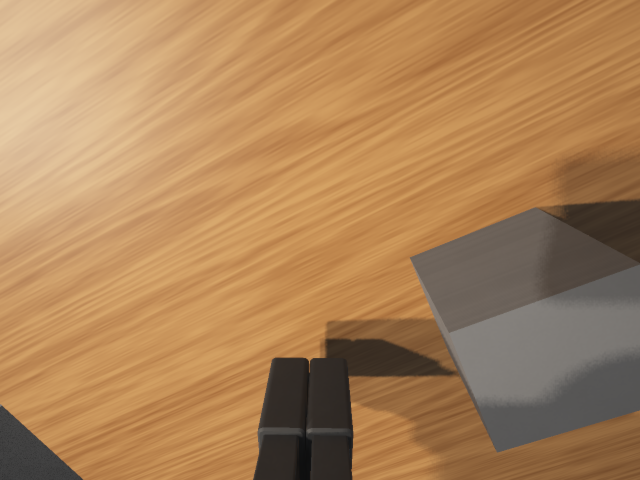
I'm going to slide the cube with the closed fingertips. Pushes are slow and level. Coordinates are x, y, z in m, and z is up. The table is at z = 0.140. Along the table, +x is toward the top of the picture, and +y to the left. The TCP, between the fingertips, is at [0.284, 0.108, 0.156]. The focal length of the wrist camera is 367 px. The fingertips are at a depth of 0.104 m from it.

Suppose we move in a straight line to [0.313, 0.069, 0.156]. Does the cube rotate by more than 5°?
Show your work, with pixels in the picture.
The push goes from [309, 387] to [465, 297].
In the picture, it goes mostly right.
The center of mass is at [517, 319]. Projected to the push's height, it's at [513, 314].
The push's line passes above the center of mass.
Pushing right, above the center of mass, turns it clockwise.
Answer: Yes.
